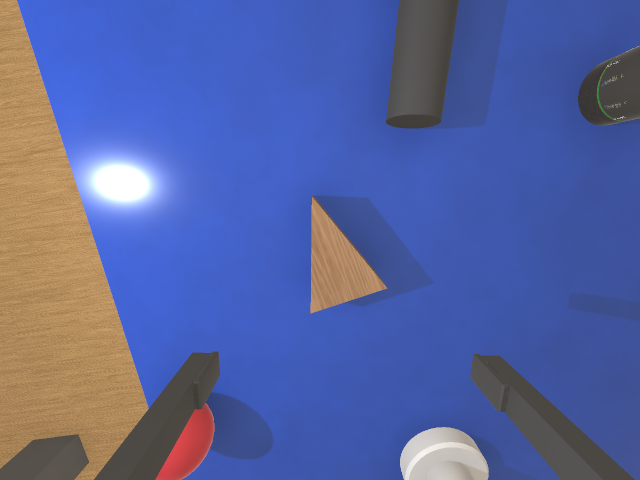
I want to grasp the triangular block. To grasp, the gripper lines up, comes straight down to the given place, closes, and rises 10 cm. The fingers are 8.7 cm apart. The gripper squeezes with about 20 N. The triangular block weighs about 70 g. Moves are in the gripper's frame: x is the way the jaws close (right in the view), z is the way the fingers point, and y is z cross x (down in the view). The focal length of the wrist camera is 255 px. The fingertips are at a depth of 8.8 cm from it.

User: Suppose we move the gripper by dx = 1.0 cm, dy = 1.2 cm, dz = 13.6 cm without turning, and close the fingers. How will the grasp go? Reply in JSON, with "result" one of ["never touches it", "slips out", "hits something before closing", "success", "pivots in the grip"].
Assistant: {"result": "success"}

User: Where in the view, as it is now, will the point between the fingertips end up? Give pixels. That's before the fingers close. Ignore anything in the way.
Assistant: [340, 272]

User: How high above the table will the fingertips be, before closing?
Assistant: 2.2 cm
